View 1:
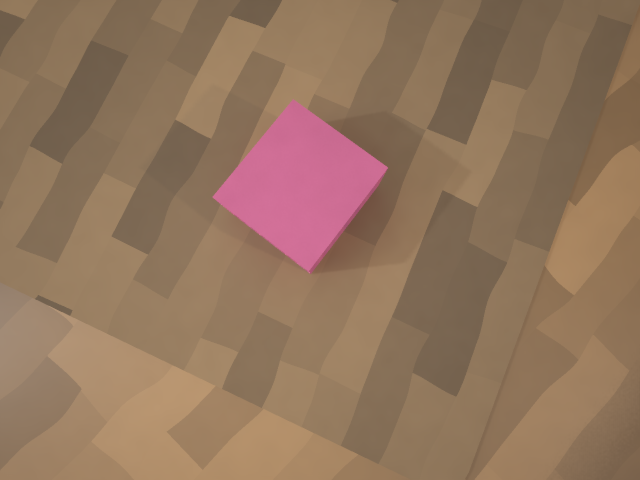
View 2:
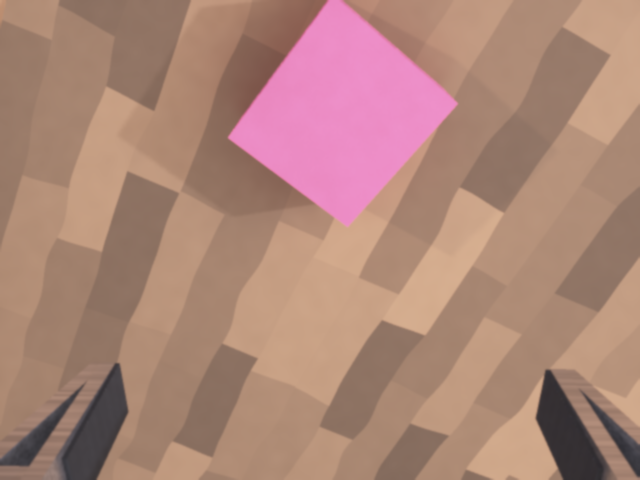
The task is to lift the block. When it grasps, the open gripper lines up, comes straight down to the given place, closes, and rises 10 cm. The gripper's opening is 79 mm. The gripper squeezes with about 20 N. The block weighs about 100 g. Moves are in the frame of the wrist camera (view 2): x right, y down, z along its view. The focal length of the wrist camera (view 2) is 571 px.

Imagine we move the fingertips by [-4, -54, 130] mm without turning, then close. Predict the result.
It slips out as the fingers close.

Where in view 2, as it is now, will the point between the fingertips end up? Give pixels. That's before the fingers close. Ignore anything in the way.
[314, 180]

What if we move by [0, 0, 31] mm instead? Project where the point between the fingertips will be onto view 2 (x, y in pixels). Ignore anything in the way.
[328, 357]
